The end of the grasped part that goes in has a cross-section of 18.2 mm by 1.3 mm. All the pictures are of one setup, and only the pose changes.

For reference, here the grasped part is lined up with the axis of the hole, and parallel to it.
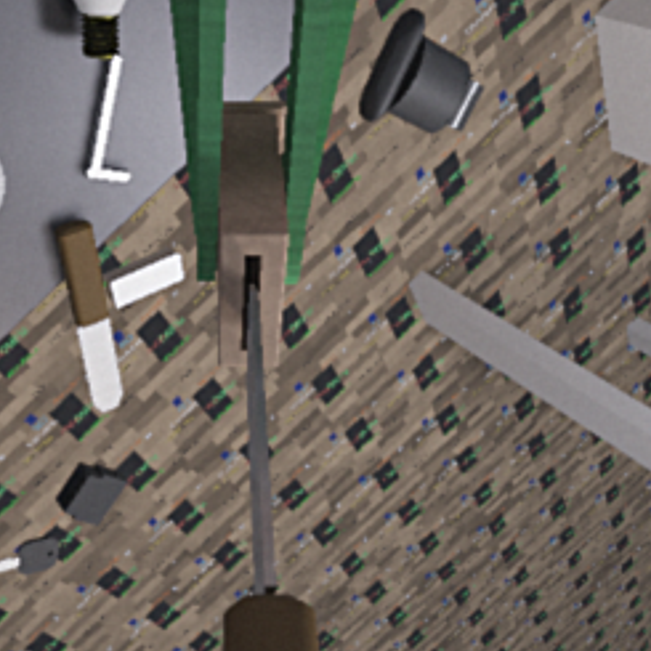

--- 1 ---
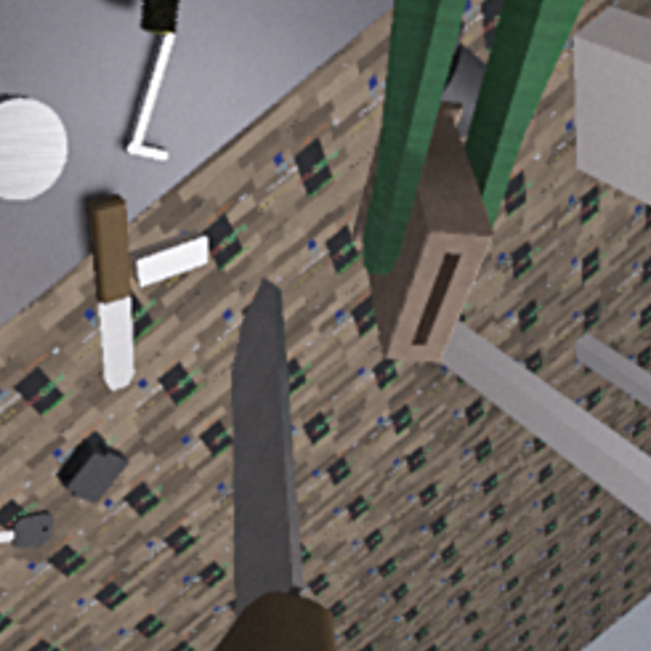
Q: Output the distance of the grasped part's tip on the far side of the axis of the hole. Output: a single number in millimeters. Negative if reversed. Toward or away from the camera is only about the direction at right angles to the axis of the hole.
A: -11.2
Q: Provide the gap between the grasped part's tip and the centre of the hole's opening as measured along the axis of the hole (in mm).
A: 4.3 mm

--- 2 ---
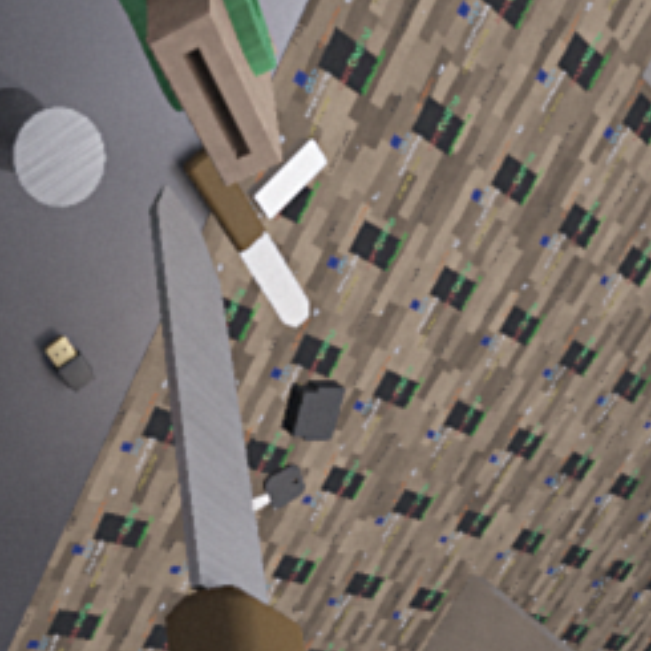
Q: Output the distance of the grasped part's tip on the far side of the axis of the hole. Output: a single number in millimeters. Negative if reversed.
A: +1.5
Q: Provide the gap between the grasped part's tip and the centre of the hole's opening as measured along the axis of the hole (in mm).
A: 23.4 mm

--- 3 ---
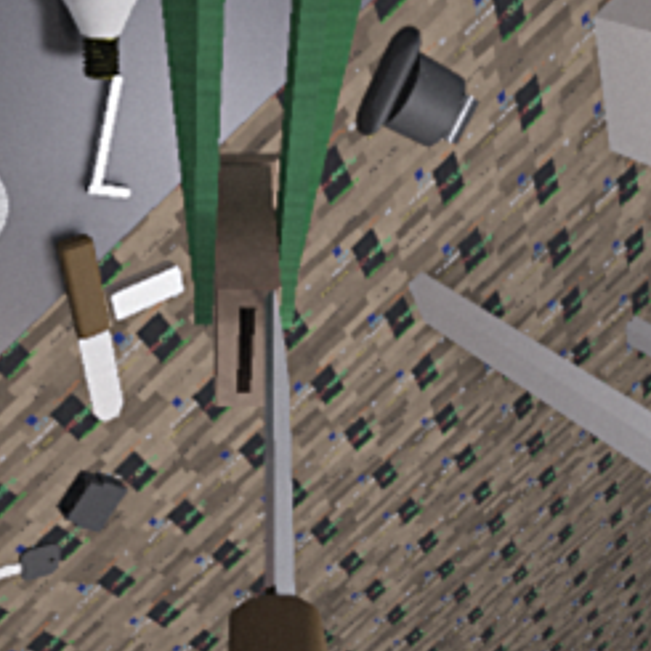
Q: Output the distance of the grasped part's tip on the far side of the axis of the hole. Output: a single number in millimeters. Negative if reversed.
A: -8.8
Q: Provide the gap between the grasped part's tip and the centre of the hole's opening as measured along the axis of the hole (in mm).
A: 0.7 mm

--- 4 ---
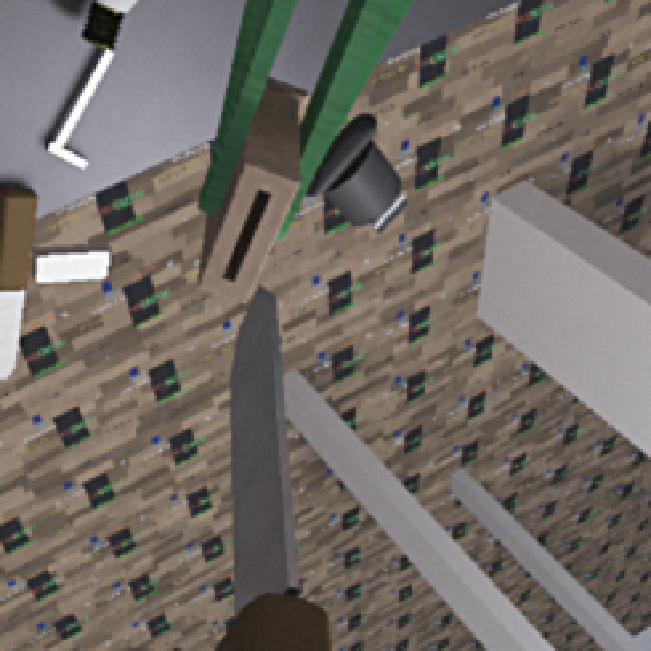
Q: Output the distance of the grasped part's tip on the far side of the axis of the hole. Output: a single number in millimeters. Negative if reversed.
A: -2.0
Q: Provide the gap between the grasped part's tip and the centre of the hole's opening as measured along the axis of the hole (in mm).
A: 26.5 mm

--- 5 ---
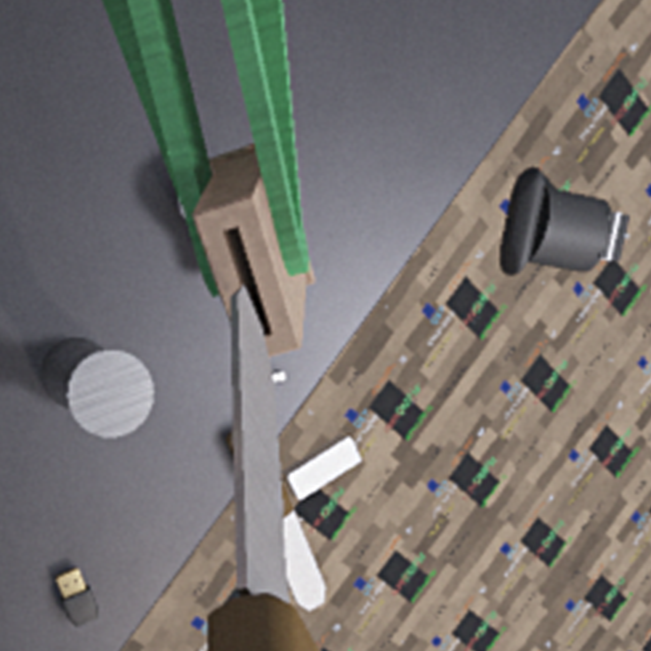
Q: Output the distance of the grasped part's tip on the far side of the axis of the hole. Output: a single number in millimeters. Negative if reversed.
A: +2.1
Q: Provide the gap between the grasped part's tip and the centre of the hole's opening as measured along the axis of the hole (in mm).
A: 4.7 mm
